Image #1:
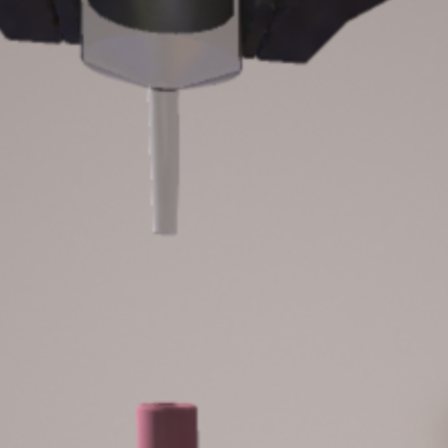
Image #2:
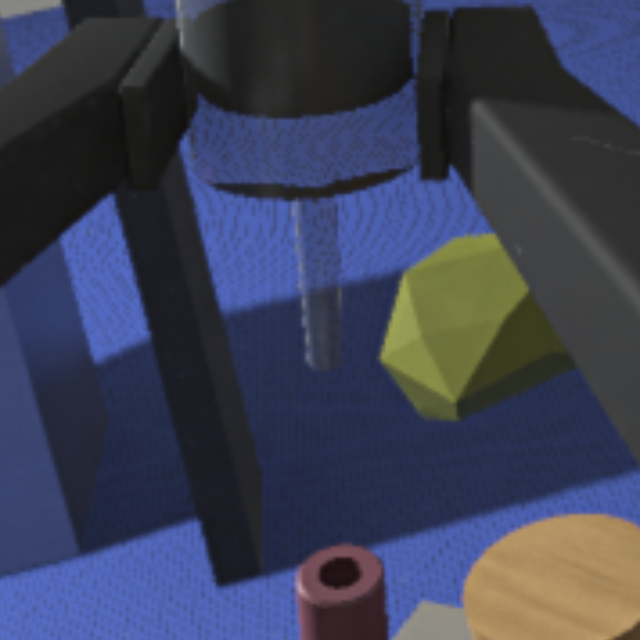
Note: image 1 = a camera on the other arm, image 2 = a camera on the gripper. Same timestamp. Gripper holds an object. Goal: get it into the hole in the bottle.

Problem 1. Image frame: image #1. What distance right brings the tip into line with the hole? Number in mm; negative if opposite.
0.0
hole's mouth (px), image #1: (167, 404)
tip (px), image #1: (165, 233)
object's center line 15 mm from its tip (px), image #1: (163, 124)
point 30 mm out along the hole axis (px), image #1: (164, 199)
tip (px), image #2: (326, 360)
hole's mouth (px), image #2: (340, 572)
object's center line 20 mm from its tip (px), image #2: (313, 177)
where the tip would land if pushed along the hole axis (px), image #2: (340, 572)
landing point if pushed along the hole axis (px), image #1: (167, 404)
